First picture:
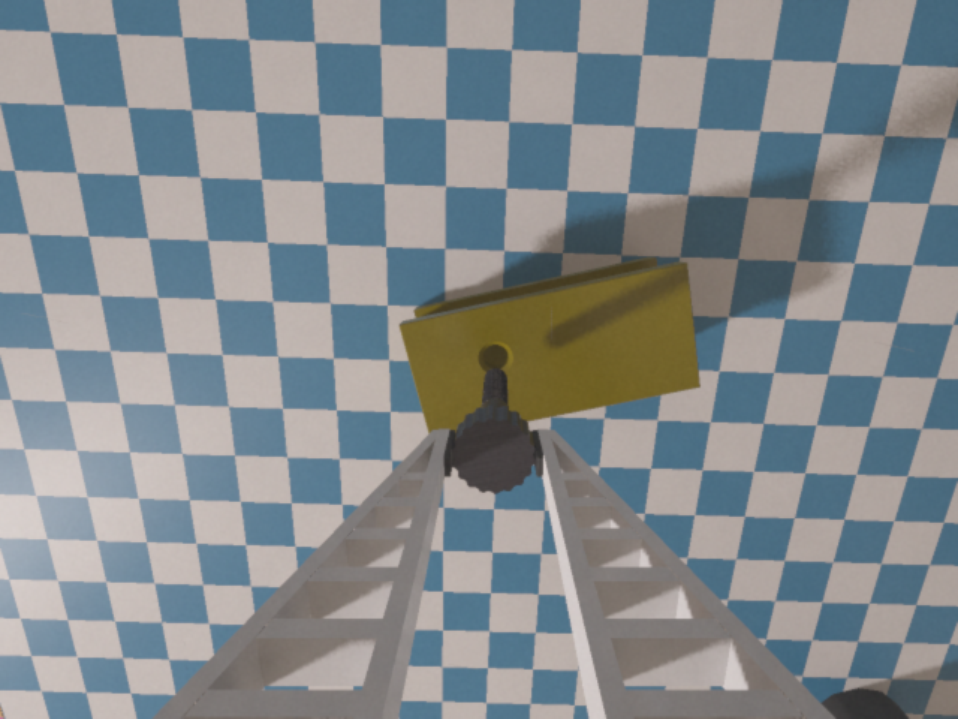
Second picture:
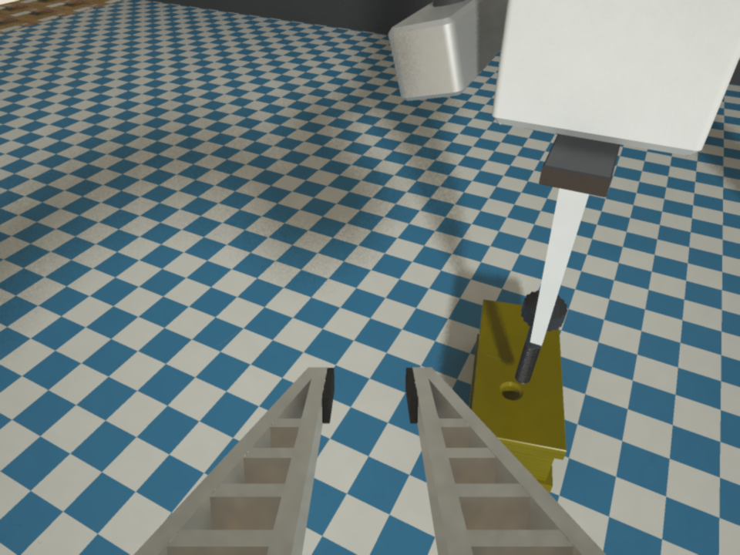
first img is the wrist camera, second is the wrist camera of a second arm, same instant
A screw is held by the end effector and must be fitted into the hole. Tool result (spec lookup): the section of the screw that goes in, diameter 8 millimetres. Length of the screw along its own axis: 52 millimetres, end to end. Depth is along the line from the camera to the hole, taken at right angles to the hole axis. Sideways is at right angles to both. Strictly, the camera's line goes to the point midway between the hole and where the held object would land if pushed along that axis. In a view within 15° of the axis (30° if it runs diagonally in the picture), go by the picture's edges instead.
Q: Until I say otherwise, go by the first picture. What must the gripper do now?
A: Shift the screw 4 mm toward the camera. Then push it straight in.

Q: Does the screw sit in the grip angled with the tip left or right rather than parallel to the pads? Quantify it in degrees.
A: Right, 1°
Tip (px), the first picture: (495, 378)
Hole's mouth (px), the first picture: (495, 358)
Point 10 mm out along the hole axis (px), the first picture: (495, 366)
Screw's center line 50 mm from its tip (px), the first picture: (493, 452)
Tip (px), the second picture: (522, 378)
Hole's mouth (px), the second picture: (511, 390)
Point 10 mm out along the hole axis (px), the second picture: (514, 378)
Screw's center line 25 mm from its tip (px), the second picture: (532, 345)
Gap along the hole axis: 12 mm
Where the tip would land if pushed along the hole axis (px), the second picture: (518, 393)
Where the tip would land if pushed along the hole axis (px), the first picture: (495, 368)
